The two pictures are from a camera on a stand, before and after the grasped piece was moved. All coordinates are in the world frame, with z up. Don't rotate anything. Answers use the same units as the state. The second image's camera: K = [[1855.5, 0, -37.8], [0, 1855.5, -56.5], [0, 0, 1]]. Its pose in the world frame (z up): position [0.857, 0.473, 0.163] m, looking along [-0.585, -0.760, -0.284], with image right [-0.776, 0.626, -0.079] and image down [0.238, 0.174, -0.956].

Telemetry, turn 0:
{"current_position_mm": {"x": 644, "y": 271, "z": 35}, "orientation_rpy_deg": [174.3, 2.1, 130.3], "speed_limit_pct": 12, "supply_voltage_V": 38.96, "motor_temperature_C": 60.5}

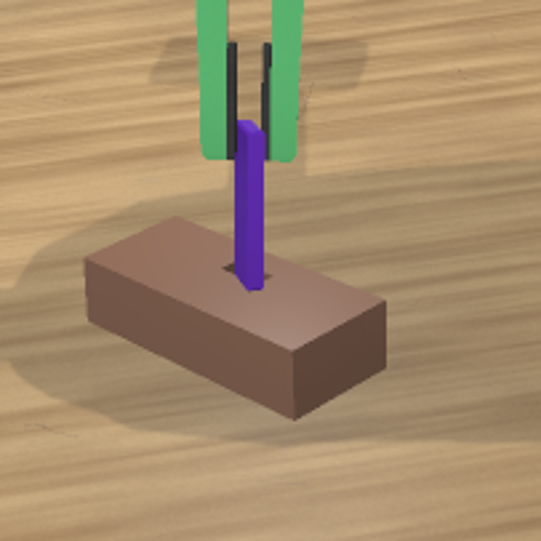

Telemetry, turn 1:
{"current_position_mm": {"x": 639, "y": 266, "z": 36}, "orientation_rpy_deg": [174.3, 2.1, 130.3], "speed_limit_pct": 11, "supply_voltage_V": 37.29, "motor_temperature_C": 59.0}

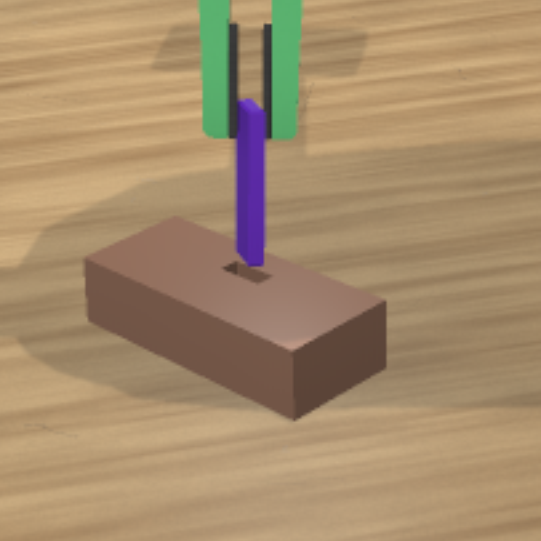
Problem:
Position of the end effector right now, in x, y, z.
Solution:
{"x": 639, "y": 266, "z": 36}
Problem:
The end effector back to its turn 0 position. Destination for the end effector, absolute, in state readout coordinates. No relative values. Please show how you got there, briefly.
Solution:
Now at {"x": 639, "y": 266, "z": 36}
Move by {"x": 5, "y": 5, "z": -1}
x: 639 + 5 = 644
y: 266 + 5 = 271
z: 36 - 1 = 35
=> {"x": 644, "y": 271, "z": 35}
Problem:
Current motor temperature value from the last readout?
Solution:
59.0 C
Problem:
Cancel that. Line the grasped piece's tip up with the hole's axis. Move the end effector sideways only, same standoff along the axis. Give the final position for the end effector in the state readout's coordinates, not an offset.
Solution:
{"x": 641, "y": 267, "z": 36}
